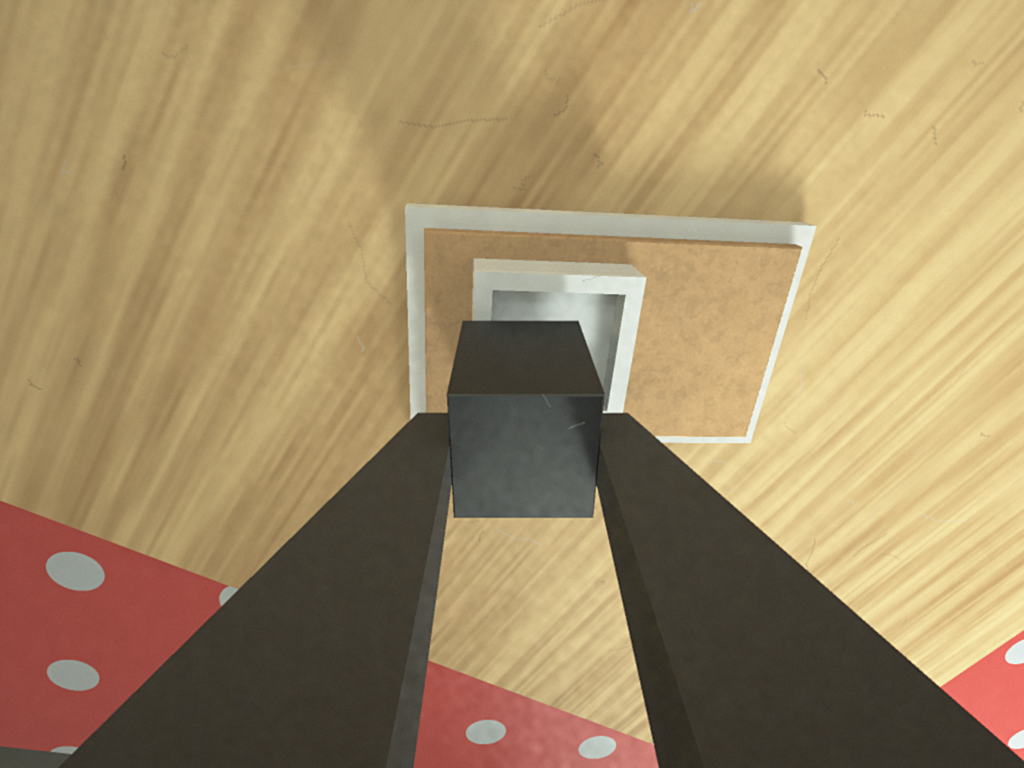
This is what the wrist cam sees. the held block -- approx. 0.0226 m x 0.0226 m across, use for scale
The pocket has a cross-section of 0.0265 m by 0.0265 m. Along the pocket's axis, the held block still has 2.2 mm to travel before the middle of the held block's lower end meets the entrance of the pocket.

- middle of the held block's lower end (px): (519, 372)
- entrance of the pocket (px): (553, 354)
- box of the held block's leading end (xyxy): [462, 320, 578, 420]
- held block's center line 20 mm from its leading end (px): (522, 421)
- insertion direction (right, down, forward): [-0.08, -0.45, 0.89]
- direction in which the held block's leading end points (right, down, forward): [0.00, -0.45, 0.89]
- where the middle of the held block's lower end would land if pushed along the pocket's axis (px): (518, 368)
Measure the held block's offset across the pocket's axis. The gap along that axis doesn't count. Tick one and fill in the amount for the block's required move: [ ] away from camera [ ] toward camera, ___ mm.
Toward camera, 1 mm
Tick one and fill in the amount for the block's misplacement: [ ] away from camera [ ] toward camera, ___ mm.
Away from camera, 1 mm
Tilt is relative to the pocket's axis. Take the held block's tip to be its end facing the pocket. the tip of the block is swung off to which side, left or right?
right
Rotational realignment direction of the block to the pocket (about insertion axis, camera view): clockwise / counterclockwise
clockwise
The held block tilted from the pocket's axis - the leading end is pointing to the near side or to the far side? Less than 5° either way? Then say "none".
none
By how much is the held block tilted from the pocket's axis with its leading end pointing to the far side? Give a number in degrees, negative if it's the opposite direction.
1
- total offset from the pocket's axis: 8 mm
